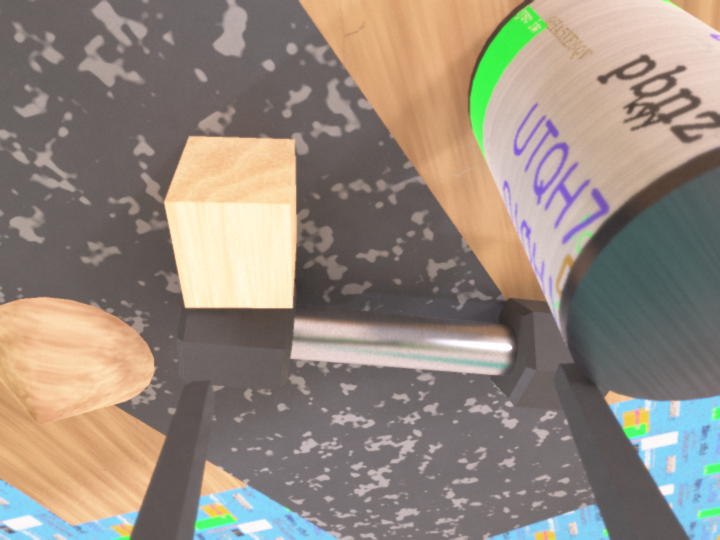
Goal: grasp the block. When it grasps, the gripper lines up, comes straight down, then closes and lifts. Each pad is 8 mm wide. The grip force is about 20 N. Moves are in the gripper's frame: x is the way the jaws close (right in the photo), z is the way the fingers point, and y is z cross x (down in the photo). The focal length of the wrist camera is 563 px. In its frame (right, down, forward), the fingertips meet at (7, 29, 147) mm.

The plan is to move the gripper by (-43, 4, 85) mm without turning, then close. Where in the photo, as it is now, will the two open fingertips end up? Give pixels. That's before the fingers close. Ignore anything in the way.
(134, 216) and (372, 207)

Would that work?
Yes
